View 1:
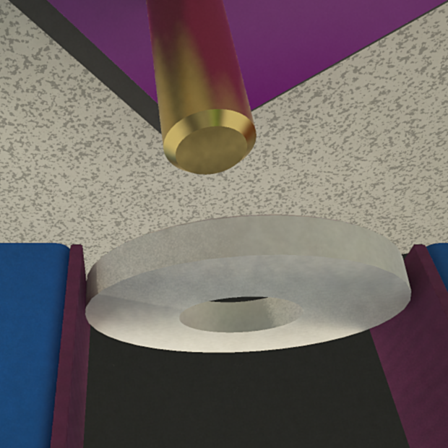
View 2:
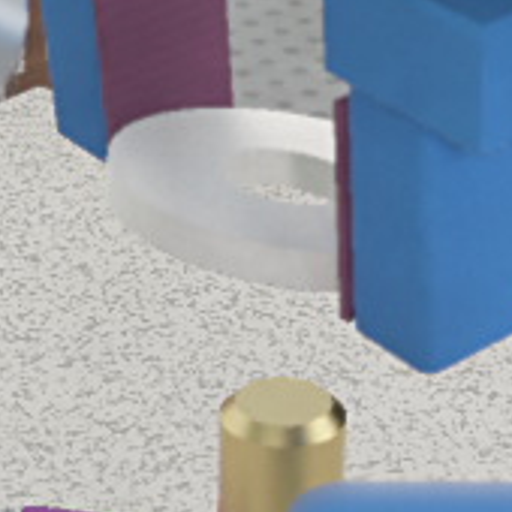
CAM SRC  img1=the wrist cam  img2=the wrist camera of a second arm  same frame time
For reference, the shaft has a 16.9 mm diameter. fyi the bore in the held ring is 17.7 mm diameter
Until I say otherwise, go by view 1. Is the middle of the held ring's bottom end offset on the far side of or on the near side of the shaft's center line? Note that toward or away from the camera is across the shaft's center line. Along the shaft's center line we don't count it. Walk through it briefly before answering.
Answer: View 1: leading end at (236, 283), shaft at (211, 151)
View 2: leading end at (283, 213), shaft at (283, 400)
Let g be the gap along the axis, d the offset away from view 1's camera, and s the offset to the right in view 1
s ≈ 0.2 mm
In view 1 it looks 20.0 mm out along the axis: 0.76 g + 0.65 d = 20.0
In view 2 it looks -0.7 mm across the axis (right is positive): 0.59 d - 0.81 s = -0.7
Solving: g = 27.1 mm, d = -0.9 mm
Final answer: near side
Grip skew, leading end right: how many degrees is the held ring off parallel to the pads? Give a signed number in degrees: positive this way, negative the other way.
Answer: 0
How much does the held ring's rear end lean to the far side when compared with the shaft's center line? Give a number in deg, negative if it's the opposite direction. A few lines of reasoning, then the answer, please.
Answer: If it were straight, the held ring would be seen about 64° from end-on
It's seen about 70° from end-on
Its rear end leans 70 - 64 = 6° to the far side, so its leading end points to the near side
Final answer: 6
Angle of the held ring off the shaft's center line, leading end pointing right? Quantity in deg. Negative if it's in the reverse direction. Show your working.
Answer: Leading end at (236, 283)
10 mm back along its center line: (243, 350)
If it were straight, that would be at (248, 347)
The difference has a component of 5.9 px left
At about 7.24 px/mm, that's 5.9 / 7.24 = 0.8 mm
Its rear end leans asin(0.8 / 10) = 5° that way, so its leading end points right
Final answer: 5
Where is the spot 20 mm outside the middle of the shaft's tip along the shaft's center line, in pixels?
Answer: (228, 246)
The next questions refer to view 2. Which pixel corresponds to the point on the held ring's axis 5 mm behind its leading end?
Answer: (289, 176)
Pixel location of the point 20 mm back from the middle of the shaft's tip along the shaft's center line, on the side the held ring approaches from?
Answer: (287, 263)
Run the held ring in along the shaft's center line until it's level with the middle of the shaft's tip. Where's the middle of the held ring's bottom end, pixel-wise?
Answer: (277, 402)
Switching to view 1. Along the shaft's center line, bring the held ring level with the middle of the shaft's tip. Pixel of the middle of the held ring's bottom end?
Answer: (211, 148)
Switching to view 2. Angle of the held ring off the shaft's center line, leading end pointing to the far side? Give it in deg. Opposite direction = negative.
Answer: -2
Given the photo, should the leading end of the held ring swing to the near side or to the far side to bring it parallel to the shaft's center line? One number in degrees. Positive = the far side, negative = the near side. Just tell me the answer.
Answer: 2
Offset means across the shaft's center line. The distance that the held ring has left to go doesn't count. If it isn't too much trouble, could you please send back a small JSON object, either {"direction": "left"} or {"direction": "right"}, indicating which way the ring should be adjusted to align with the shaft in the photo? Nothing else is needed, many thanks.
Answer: {"direction": "right"}
